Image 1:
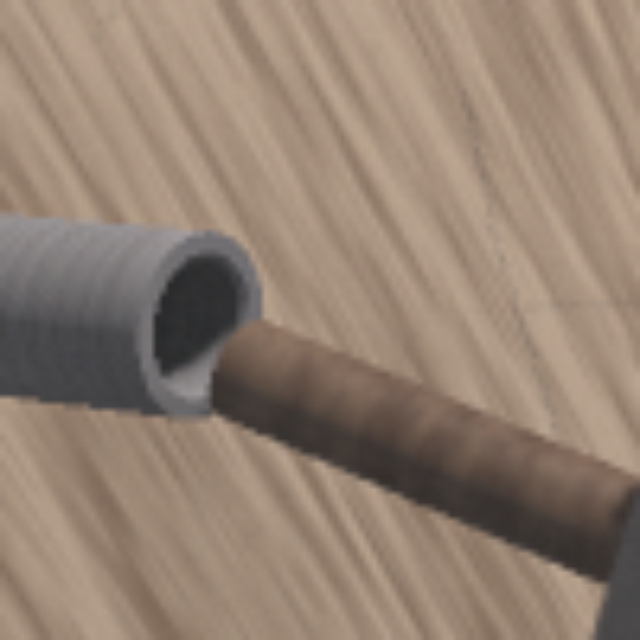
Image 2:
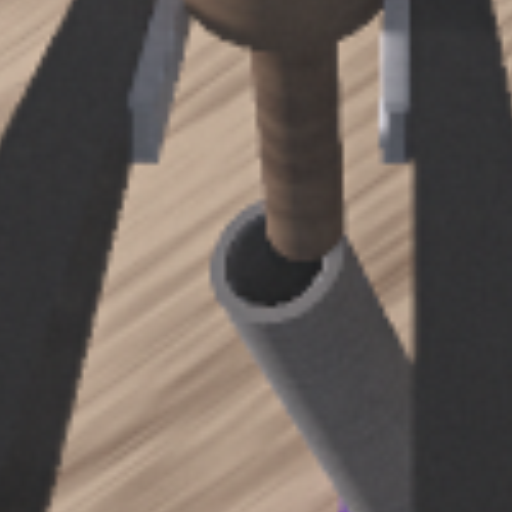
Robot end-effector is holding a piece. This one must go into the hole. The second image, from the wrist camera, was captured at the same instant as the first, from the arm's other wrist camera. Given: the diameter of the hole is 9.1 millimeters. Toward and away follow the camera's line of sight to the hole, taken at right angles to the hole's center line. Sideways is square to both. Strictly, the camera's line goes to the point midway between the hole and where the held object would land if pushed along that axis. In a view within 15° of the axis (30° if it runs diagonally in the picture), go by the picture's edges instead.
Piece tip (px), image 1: [244, 369]
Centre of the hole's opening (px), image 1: [203, 325]
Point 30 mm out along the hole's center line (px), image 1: [581, 365]
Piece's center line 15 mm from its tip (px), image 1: [421, 444]
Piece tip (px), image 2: [305, 224]
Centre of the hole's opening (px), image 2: [276, 256]
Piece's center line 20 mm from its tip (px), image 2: [297, 96]
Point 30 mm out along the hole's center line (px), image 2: [168, 64]
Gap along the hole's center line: 2 mm
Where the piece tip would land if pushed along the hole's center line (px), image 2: [312, 236]
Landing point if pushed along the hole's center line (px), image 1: [221, 366]

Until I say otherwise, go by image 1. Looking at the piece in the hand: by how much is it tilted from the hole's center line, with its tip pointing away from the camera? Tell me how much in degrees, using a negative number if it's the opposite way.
-4.0

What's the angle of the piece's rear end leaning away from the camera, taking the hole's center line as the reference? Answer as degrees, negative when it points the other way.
+4.0

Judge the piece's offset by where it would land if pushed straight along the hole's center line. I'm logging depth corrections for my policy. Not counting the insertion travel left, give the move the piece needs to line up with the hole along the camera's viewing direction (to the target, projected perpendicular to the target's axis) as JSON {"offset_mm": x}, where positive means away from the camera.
{"offset_mm": -3}

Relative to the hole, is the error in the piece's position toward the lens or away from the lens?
Away from the lens

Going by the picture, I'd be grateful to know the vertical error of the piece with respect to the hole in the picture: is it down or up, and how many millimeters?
Down, 3 mm

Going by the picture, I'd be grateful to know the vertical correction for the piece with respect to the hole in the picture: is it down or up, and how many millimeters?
Up, 3 mm

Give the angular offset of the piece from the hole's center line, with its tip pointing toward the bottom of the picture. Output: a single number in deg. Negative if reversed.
-14.0
